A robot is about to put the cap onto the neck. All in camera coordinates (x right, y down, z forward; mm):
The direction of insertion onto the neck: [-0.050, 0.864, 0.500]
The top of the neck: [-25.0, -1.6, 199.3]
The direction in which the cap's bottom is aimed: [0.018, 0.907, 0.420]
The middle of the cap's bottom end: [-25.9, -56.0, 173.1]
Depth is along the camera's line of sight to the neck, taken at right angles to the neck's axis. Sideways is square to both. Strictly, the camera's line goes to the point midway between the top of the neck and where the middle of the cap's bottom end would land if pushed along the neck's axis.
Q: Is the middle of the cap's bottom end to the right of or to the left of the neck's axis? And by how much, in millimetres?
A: 3.3 mm left
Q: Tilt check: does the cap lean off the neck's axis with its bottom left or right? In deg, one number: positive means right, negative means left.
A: 3
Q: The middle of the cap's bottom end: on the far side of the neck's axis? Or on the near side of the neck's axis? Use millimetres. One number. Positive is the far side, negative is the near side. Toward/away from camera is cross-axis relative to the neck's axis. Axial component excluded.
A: 4.9
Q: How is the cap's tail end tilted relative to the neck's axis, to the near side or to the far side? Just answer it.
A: far side
